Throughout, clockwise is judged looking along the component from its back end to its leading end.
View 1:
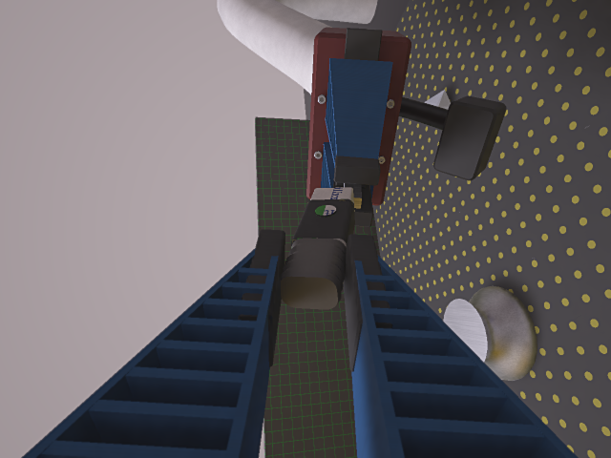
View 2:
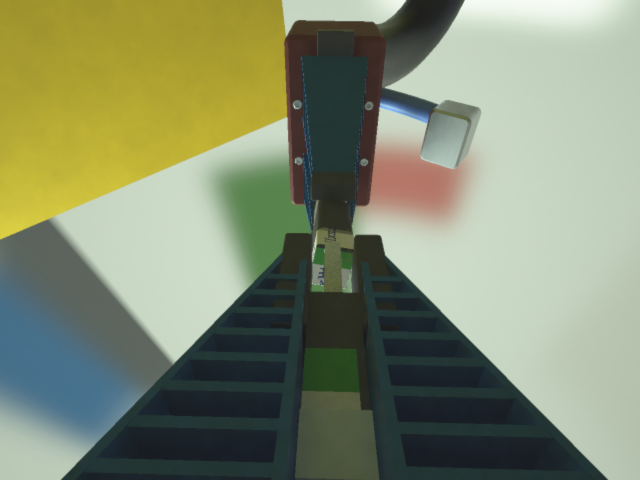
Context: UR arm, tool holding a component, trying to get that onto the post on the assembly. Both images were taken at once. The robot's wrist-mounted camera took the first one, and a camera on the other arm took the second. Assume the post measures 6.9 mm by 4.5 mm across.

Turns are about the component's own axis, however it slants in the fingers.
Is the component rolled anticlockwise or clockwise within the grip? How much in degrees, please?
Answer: 9.5 deg anticlockwise

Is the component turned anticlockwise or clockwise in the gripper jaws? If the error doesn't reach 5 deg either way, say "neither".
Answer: anticlockwise
